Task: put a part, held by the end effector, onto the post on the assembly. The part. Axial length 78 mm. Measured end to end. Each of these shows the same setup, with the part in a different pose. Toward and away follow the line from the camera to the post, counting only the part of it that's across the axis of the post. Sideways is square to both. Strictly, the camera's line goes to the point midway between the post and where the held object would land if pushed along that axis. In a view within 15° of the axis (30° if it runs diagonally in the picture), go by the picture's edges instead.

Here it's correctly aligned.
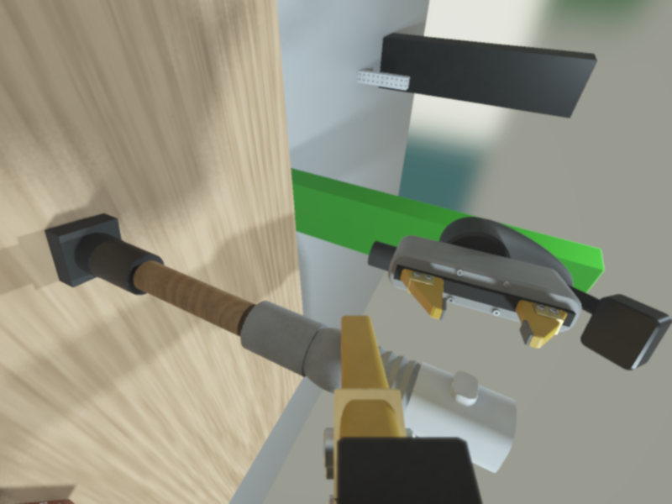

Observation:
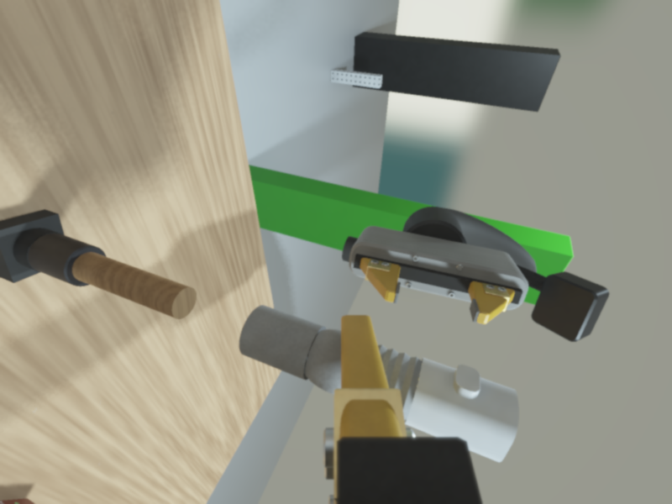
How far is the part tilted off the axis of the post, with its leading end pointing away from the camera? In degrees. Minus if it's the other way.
0
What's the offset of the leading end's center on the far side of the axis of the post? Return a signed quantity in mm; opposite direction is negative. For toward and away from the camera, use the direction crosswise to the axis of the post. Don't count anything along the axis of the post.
0.0
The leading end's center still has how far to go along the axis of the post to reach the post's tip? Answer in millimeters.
28.4 mm

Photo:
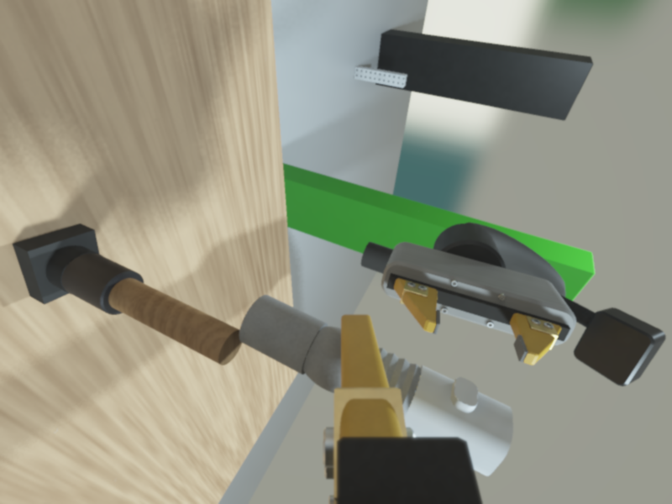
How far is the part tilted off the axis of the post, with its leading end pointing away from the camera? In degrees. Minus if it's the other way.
-4
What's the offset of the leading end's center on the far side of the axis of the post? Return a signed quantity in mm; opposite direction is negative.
1.1
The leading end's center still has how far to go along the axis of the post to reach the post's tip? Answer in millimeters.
1.9 mm

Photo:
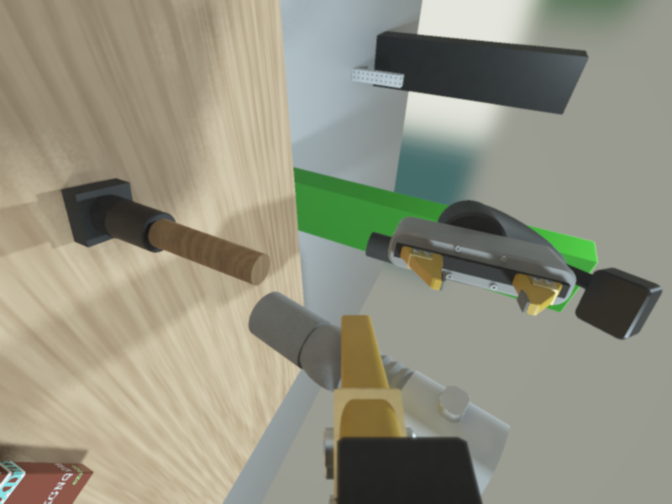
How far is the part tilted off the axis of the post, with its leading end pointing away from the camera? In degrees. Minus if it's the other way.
10
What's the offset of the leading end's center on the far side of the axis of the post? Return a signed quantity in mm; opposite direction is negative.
4.1
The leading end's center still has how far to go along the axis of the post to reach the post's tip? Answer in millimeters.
6.5 mm

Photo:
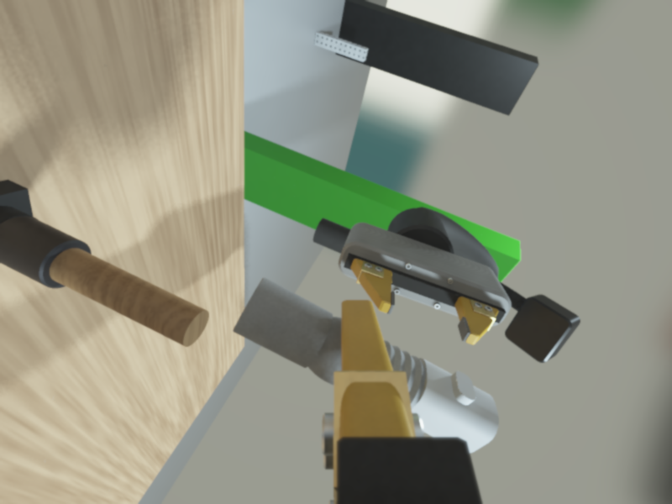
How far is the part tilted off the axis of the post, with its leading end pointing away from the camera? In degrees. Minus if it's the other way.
-15
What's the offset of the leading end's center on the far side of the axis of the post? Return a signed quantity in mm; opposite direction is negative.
-8.9
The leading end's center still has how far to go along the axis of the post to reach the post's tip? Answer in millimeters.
12.9 mm

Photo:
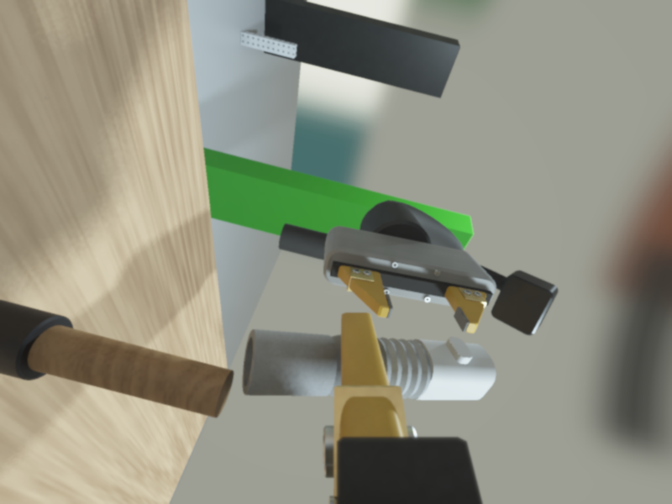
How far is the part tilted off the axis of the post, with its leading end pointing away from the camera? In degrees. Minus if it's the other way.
-17
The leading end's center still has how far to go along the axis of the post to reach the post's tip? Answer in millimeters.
3.1 mm

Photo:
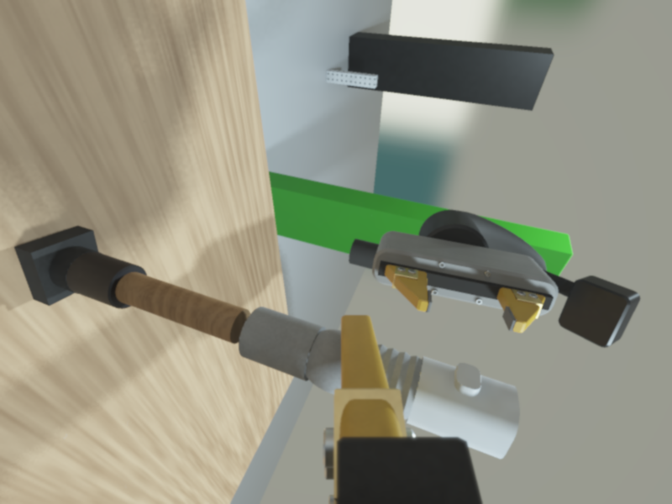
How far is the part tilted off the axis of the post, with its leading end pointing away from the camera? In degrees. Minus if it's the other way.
0
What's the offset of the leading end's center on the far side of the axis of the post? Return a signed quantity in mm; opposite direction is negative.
0.3
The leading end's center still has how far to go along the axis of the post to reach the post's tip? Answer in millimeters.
4.6 mm
